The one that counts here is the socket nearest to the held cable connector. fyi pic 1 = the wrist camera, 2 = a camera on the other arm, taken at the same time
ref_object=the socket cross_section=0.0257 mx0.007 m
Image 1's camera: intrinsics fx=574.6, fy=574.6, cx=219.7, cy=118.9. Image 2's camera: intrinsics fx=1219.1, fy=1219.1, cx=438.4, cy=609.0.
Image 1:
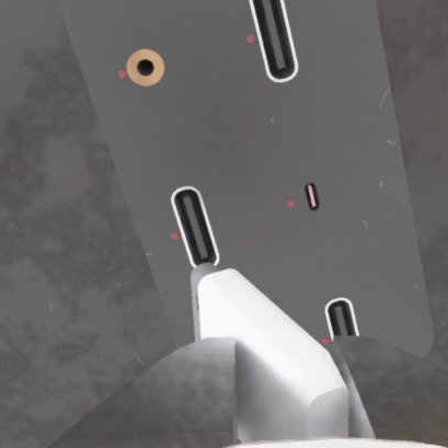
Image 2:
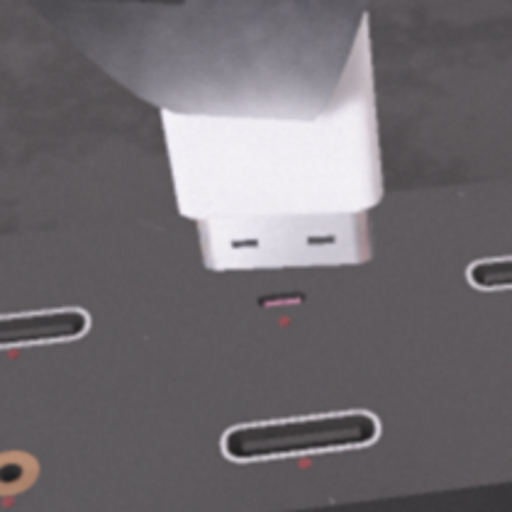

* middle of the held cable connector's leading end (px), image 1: (206, 314)
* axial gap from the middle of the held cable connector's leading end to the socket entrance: 36.8 mm
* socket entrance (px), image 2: (301, 435)
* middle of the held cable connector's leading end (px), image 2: (290, 260)
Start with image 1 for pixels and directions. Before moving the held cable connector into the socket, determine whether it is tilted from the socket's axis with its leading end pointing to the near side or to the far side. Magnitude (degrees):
4 degrees to the far side
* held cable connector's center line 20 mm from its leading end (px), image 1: (248, 362)
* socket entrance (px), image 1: (195, 229)
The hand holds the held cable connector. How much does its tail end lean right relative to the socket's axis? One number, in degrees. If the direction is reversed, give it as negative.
21
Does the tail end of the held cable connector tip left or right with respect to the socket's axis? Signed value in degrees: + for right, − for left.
21
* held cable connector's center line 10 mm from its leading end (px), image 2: (280, 190)
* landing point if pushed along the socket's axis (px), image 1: (198, 235)
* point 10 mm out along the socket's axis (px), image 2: (295, 394)
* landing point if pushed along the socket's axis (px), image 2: (312, 432)
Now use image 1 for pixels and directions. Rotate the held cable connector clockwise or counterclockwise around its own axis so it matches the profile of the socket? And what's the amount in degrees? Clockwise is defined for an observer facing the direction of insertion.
13 degrees counterclockwise
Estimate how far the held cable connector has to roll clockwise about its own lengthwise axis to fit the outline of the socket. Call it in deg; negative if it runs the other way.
-13
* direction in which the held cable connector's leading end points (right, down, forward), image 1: [-0.43, -0.17, 0.89]
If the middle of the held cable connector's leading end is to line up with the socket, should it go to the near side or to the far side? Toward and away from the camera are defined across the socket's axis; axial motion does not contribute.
near side
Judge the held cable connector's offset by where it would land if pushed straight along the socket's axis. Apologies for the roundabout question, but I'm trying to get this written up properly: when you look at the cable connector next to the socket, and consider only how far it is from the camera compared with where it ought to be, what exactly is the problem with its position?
It's too far from the camera
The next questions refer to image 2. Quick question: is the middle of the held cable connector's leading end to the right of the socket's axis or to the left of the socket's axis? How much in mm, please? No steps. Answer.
2.0 mm right
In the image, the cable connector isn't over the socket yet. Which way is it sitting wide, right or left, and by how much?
Right, 2.0 mm
